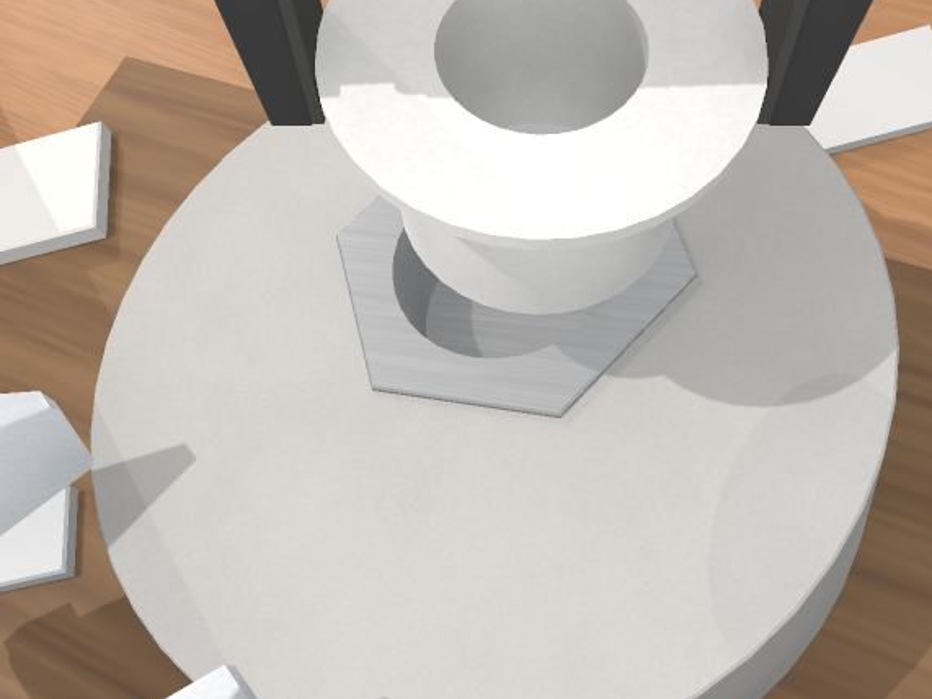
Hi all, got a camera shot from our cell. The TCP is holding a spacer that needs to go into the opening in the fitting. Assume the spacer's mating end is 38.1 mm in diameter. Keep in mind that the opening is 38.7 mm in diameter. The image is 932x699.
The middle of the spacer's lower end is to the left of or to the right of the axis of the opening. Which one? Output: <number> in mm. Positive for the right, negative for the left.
7.4
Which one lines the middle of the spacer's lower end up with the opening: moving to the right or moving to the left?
Left
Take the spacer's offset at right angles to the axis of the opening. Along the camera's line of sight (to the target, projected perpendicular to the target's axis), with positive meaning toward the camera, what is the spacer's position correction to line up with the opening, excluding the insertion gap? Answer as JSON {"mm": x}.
{"mm": -8.9}
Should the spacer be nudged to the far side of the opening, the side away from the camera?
Yes
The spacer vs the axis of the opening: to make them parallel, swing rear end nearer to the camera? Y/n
No
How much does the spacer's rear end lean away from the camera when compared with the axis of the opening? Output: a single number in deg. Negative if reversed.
-5
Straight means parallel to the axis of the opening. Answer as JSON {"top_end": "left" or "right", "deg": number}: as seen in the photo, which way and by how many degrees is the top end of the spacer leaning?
{"top_end": "right", "deg": 11}
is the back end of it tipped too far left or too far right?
right
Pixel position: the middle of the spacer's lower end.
[538, 193]
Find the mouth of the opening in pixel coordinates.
[506, 252]
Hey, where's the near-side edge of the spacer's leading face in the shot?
[578, 309]
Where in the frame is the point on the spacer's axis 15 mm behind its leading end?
[539, 120]
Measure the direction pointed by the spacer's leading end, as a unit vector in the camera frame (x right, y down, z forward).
[0.00, 0.38, 0.92]
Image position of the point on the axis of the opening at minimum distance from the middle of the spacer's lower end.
[471, 165]
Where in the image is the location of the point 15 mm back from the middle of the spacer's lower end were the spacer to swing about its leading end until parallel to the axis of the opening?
[514, 120]
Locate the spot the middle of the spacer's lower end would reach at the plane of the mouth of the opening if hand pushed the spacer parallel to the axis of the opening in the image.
[565, 279]
